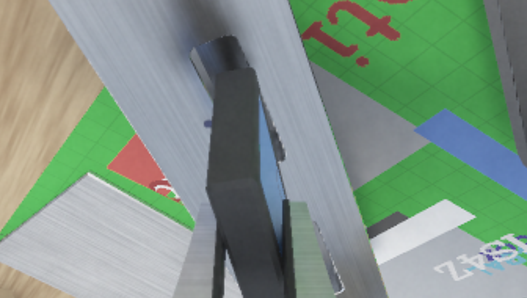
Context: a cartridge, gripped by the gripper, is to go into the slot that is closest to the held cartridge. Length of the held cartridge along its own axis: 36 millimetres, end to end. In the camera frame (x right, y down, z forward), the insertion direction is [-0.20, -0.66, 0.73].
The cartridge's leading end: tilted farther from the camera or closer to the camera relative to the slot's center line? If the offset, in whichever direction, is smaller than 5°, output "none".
Farther
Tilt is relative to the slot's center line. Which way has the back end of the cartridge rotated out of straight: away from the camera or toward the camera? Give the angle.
Toward the camera, 8°
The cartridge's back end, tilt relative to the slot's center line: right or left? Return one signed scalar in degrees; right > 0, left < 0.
-10
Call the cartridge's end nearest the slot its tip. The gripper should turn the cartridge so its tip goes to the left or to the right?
So the tip goes to the left.
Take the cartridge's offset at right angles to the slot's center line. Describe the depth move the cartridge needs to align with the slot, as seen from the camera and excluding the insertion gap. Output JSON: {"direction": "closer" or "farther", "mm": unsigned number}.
{"direction": "closer", "mm": 6.4}
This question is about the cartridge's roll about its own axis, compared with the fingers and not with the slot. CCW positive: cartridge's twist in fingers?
+12°
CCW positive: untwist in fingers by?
-12°
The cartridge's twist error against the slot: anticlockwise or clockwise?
The twist error is clockwise.
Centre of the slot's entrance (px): [242, 110]
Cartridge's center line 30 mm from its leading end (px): [254, 241]
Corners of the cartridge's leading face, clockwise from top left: [220, 74], [250, 68], [283, 196], [256, 201]
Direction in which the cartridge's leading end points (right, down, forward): [-0.01, -0.58, 0.81]
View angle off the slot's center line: 42°
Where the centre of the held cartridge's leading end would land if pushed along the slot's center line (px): [251, 130]
